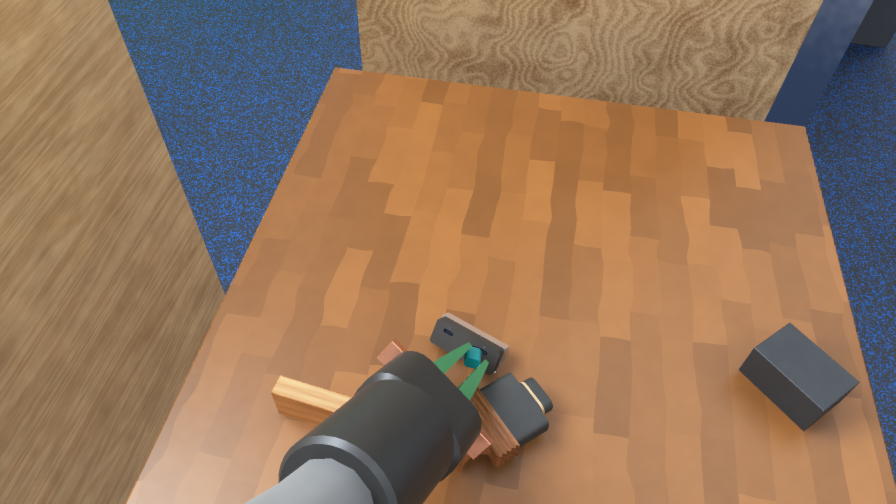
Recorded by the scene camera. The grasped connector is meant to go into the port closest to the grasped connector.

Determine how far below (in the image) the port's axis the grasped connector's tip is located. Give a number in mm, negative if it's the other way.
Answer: -4

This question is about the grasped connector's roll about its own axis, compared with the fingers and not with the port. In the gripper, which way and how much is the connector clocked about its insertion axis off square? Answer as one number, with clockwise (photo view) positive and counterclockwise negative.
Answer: -28.3°

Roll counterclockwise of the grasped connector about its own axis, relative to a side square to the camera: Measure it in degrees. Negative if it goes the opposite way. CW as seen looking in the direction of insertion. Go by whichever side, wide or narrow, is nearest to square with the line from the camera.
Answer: -8.0

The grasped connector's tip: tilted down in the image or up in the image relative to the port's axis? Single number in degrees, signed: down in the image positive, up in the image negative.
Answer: -11.0

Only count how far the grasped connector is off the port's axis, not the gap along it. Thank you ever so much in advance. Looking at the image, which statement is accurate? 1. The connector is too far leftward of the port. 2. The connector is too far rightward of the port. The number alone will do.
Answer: 1

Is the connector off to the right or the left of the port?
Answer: It's off to the left.

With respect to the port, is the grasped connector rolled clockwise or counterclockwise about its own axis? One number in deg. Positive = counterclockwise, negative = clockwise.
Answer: 6.9

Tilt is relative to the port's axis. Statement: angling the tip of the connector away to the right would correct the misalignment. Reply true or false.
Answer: true

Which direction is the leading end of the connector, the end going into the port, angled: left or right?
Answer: left

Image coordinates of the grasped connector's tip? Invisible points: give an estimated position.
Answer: (473, 347)

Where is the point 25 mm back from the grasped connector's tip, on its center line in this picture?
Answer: (472, 362)

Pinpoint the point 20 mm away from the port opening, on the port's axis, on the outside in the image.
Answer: (472, 358)

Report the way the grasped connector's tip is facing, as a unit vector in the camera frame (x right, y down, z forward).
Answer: [0.08, -0.34, 0.94]

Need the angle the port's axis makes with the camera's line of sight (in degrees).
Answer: 28.1 degrees

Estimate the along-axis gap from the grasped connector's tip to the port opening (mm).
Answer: 4 mm

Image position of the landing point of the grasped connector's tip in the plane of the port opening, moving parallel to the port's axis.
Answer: (475, 345)

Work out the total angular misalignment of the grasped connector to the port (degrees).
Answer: 23.2 degrees
